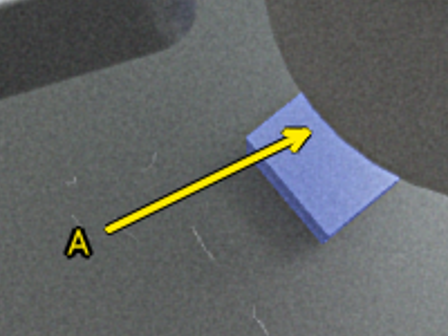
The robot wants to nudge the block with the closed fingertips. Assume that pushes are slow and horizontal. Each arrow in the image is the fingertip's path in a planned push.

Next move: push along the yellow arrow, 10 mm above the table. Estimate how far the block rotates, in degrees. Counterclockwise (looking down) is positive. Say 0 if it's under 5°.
-43
